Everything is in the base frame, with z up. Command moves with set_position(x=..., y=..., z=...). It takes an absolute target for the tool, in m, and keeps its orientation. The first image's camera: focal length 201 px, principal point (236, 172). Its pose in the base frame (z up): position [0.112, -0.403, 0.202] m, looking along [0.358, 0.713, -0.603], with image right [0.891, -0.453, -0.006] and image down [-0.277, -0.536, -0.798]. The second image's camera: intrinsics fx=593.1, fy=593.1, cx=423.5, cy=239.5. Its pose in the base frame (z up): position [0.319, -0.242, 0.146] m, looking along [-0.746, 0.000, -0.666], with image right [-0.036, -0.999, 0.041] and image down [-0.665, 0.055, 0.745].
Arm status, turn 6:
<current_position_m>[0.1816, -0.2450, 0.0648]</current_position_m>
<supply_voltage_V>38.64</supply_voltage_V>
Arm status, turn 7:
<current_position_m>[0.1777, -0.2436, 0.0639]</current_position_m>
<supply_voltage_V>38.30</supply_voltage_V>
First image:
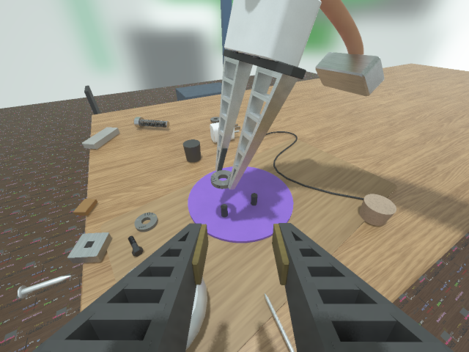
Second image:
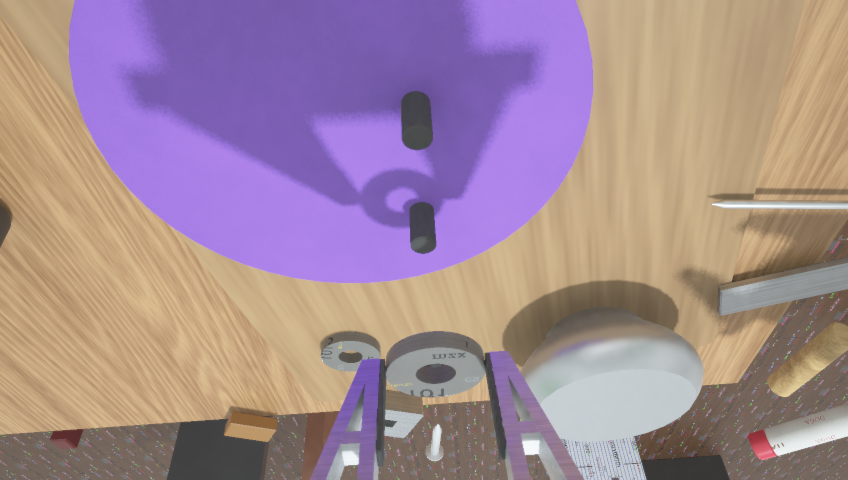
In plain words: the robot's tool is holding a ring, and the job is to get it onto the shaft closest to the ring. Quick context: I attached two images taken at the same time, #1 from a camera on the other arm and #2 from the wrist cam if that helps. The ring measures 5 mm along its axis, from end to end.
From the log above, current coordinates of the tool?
[0.1777, -0.2436, 0.0639]
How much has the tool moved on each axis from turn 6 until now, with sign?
[-0.0039, 0.0014, -0.0009]
